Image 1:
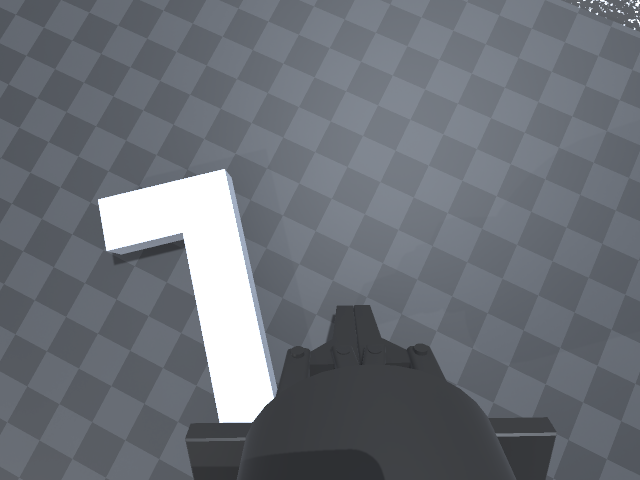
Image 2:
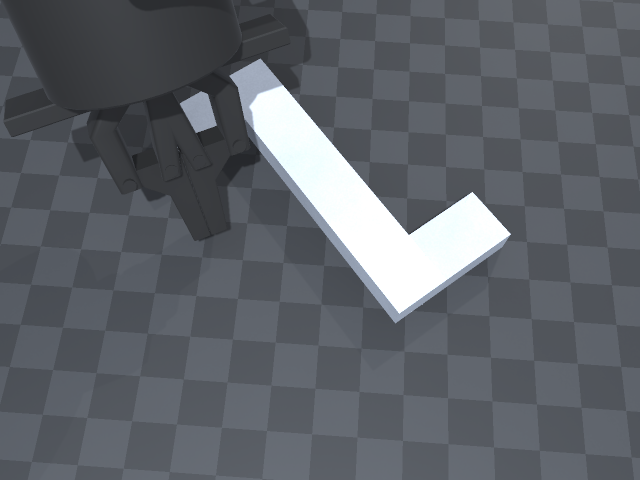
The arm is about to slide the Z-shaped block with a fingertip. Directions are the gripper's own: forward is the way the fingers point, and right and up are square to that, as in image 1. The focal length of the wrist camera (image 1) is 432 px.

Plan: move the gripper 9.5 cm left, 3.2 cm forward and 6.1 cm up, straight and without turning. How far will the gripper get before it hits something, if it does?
About 4.2 cm

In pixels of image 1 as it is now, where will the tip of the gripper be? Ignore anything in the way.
[123, 159]

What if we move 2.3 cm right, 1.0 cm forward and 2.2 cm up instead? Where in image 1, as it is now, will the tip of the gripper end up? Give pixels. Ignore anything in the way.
[408, 256]

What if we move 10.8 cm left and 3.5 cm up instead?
[68, 246]
